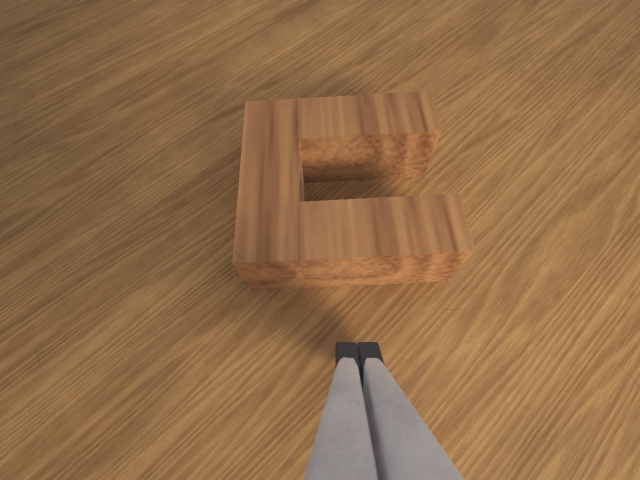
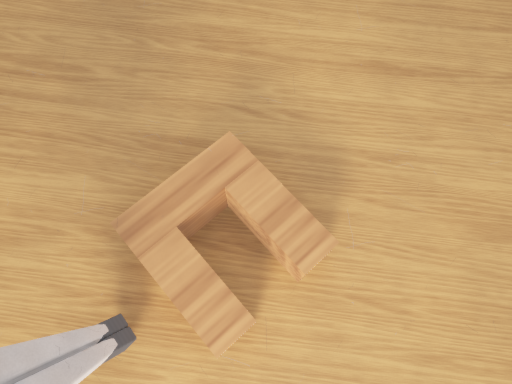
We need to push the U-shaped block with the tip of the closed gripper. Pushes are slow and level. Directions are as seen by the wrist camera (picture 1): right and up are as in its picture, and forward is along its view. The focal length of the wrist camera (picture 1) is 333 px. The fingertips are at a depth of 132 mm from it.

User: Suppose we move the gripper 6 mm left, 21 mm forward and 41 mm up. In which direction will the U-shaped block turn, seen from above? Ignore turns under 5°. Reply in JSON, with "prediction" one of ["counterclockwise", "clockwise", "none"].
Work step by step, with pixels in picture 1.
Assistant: The push goes from (356, 357) to (339, 251).
In picture 1, it goes mostly up.
The center of mass is at (332, 189). Projected to the push's height, it's at (332, 198).
The push's line passes through the center of mass.
Pushing up, through the center of mass, slides it with almost no turn.
Answer: {"prediction": "none"}

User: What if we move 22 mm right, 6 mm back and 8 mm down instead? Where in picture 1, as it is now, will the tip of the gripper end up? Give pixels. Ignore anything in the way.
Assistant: (416, 383)
